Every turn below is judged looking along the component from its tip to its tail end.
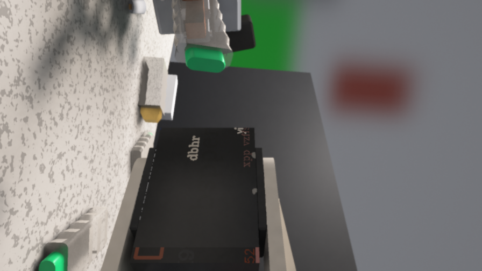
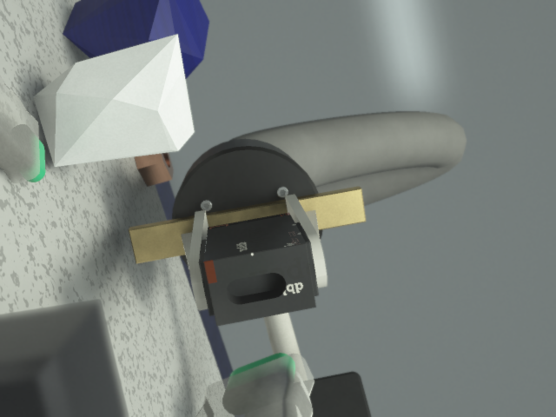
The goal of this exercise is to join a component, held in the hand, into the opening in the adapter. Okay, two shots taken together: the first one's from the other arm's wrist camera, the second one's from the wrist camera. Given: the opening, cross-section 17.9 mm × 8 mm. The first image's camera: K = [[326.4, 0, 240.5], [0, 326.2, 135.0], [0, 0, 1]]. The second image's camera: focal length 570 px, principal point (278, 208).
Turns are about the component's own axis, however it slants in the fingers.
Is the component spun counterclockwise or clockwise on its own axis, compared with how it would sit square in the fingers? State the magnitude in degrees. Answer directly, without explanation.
Clockwise, 15°

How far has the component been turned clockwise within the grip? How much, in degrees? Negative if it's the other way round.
15
